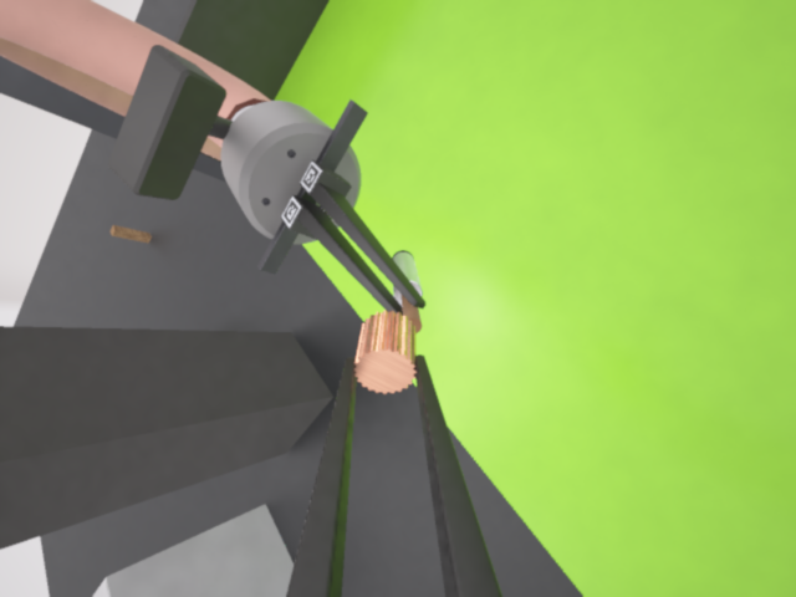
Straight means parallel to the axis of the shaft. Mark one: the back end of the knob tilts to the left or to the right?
left
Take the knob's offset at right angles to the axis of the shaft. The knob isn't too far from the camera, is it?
No, it isn't.
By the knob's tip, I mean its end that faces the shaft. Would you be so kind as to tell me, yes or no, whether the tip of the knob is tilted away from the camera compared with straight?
No
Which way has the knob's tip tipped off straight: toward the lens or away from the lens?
Toward the lens, by 11.9°.
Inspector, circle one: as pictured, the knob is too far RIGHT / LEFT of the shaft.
Left
